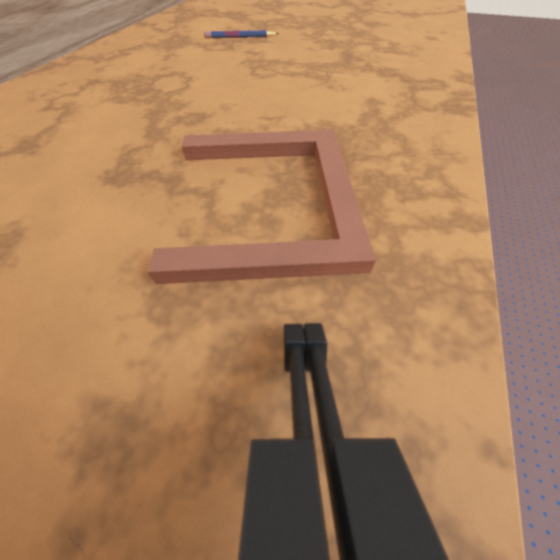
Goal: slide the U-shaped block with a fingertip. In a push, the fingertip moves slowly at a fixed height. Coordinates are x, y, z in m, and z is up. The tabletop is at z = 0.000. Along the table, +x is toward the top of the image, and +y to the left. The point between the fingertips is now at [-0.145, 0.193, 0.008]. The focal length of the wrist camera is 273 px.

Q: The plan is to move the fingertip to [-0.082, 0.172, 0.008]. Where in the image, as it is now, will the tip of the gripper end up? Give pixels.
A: [333, 238]

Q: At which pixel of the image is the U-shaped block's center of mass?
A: [284, 191]

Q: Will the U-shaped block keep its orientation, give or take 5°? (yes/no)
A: no
